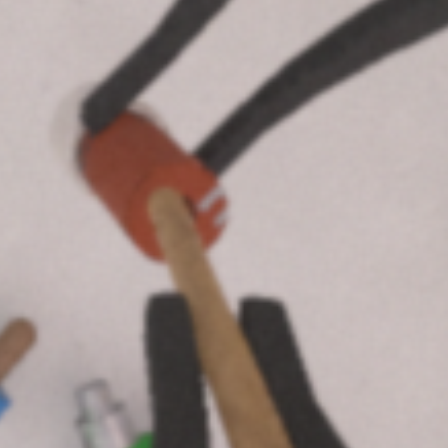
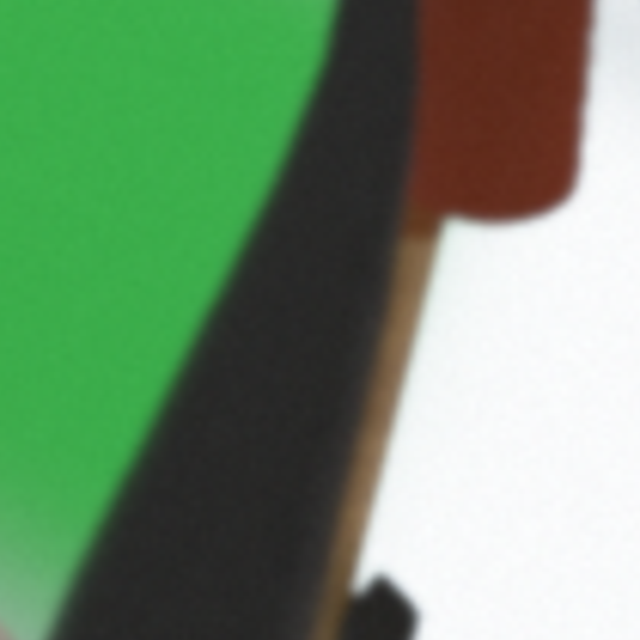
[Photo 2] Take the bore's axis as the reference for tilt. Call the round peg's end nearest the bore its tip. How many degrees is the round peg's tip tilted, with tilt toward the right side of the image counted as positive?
8°
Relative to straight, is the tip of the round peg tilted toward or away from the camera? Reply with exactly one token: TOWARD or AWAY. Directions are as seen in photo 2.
TOWARD
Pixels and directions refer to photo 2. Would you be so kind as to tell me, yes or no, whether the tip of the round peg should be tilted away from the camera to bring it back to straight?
Yes
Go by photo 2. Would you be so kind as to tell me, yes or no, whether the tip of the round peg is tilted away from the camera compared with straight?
No
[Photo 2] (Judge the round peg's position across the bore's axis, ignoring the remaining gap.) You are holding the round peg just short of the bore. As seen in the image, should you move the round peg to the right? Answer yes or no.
Yes
